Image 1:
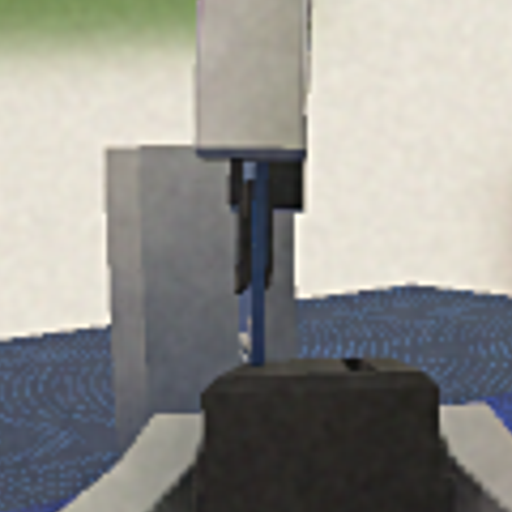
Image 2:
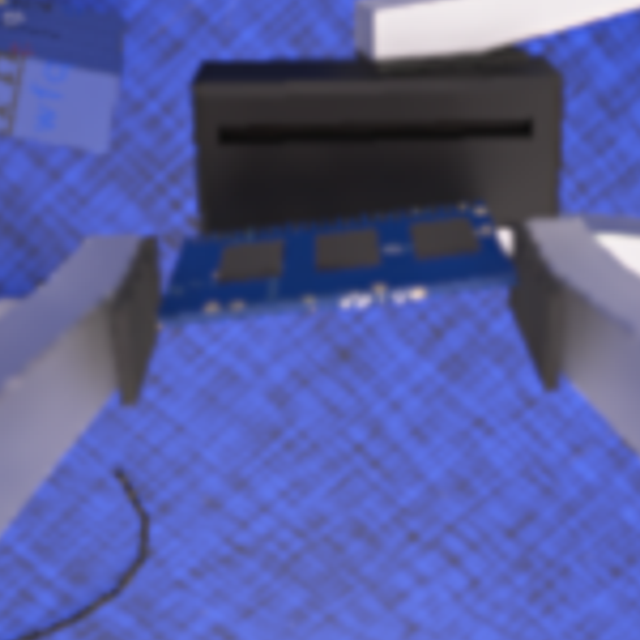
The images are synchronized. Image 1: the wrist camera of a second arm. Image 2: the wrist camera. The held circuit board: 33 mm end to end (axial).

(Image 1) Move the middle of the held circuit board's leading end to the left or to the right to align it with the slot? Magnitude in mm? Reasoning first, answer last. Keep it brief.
Leading end at (249, 360), slot at (356, 363)
Gap along the axis ≈ 0.6 mm
Pushed straight in, it lands at (249, 364)
Its miss has a component of 106.8 px to the left
Scale that way ≈ 7.21 px/mm
Offset = 106.8 / 7.21 = 14.8 mm
Final answer: Right, 14.8 mm

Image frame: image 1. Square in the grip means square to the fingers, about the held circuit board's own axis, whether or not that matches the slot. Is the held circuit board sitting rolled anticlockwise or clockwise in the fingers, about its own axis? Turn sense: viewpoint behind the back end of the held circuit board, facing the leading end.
Anticlockwise

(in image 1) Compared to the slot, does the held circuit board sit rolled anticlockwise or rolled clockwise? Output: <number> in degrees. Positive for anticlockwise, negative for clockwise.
6

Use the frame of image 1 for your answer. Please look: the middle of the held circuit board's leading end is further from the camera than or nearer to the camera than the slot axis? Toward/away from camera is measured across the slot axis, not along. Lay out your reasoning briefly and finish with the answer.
Image 1: leading end at (249, 360), slot at (356, 363)
Image 2: leading end at (333, 223), slot at (376, 131)
Let g be the gap along the axis, d the offset away from image 1's camera, and s the offset to the right in image 1
s ≈ -14.8 mm
In image 1 it looks 0.8 mm out along the axis: 1.0 g + 0.04 d = 0.8
In image 2 it looks -9.6 mm across the axis (right is positive): -0.99 d + 0.16 s = -9.6
Solving: g = 0.5 mm, d = 7.3 mm
Final answer: Further

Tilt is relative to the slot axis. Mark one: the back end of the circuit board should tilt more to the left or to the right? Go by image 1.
left

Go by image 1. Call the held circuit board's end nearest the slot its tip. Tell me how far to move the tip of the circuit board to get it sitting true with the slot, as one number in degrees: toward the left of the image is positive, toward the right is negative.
-3°
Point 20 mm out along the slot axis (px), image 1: (351, 216)
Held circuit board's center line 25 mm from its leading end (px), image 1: (253, 186)
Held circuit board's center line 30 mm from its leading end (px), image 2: (336, 294)
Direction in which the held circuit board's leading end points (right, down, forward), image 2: [-0.04, -0.22, 0.97]
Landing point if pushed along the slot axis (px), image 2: (333, 222)

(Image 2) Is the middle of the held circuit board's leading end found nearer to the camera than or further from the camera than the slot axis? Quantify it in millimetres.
Further, 14.2 mm

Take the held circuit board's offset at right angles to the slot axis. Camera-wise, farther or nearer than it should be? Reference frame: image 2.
Farther
